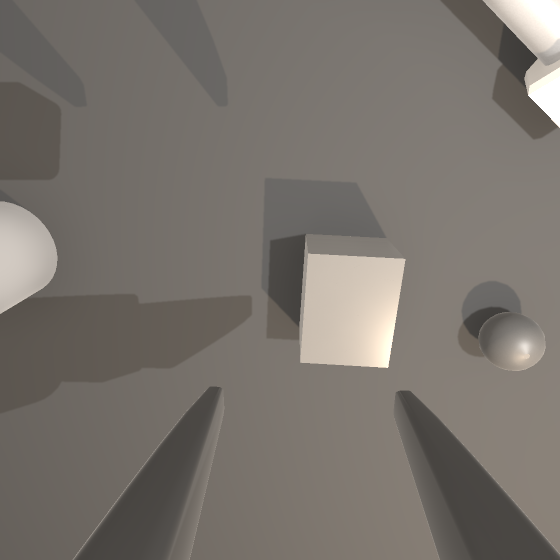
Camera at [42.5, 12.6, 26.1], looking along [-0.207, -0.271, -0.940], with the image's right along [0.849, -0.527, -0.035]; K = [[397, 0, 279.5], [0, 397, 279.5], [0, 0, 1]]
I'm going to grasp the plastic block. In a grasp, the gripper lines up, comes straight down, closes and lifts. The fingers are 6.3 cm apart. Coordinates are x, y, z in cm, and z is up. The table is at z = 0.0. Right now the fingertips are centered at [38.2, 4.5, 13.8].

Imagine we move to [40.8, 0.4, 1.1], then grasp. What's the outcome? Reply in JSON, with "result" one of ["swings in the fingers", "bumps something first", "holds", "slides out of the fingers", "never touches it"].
{"result": "bumps something first"}

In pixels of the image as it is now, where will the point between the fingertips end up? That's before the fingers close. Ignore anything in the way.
[365, 311]

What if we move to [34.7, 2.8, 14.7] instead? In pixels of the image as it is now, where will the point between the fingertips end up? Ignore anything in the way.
[251, 485]

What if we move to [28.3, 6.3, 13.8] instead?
[77, 470]

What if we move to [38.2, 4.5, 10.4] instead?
[306, 354]
